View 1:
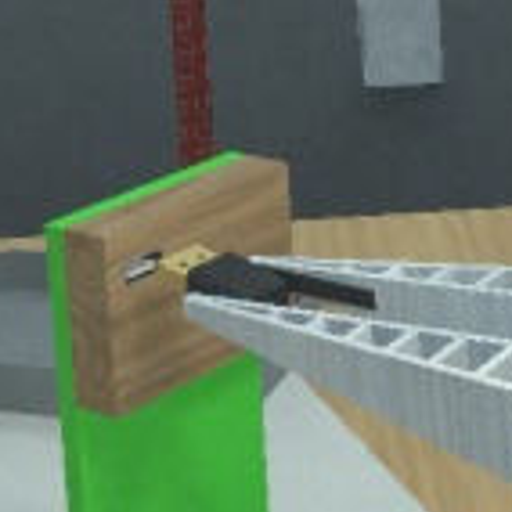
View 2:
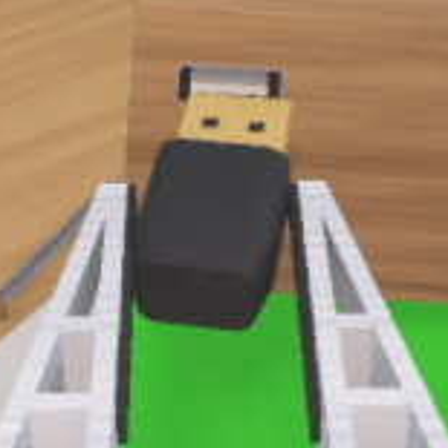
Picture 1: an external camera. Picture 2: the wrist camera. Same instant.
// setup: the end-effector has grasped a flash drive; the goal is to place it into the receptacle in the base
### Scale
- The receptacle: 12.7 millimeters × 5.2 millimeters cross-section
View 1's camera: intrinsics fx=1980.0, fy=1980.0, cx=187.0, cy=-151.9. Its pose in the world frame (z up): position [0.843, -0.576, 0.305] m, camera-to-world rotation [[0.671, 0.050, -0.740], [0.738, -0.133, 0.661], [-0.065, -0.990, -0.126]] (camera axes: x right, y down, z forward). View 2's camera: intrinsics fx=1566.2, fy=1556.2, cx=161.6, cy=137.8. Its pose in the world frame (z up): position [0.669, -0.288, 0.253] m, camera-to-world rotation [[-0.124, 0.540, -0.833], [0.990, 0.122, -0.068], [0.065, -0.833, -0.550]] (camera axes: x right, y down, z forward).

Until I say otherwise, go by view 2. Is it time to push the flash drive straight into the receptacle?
No. Swing the flash drive's rear end 10.7° right and 5.2° towards the camera, pivoting on its leading end. Roll it 5.2° clockwise, as seen from its rear end. Shift the flash drive 1 mm left and 3 mm away from the camera. Then guide it straight in.

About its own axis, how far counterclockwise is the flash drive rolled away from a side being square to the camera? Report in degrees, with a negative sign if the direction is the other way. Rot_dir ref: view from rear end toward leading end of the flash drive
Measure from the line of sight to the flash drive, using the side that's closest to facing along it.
11.2
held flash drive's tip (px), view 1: (177, 261)
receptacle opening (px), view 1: (143, 266)
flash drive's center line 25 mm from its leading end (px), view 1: (248, 298)
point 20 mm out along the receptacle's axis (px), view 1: (209, 282)
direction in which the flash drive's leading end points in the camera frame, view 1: [-0.63, -0.17, 0.76]
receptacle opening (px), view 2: (229, 86)
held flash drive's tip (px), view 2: (241, 110)
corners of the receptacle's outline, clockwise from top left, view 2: (180, 65), (283, 71), (278, 107), (177, 100)
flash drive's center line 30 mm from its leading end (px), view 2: (197, 286)
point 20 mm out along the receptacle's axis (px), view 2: (234, 178)
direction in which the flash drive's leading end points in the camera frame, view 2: [0.19, -0.62, 0.76]
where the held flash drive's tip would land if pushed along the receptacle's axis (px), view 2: (238, 67)
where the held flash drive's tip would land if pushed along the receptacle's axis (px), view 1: (145, 253)
